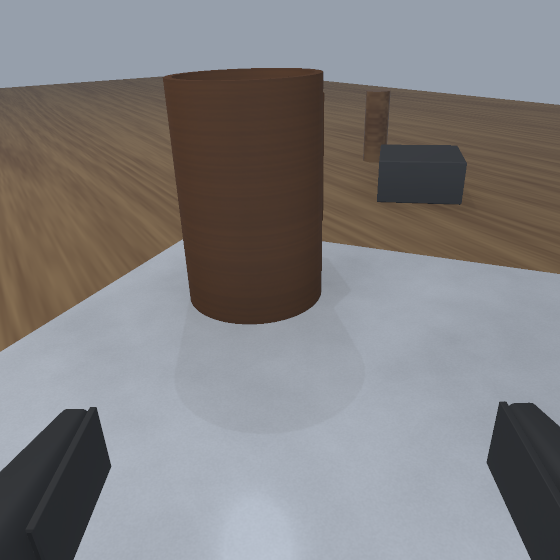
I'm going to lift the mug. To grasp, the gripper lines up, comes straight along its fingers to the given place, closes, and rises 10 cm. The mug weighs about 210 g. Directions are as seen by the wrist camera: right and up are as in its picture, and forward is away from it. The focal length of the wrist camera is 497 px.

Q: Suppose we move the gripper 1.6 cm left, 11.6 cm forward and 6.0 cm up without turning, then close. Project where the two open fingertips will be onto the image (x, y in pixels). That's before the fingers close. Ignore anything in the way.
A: [160, 216] and [341, 212]

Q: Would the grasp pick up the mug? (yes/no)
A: no

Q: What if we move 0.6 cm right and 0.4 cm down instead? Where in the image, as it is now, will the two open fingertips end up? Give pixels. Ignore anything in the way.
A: [133, 454] and [520, 450]

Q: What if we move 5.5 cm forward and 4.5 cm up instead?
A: [166, 239] and [416, 233]

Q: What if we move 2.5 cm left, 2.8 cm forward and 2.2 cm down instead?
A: [48, 486] and [349, 483]

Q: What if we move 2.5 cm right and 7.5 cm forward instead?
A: [247, 370] and [471, 367]
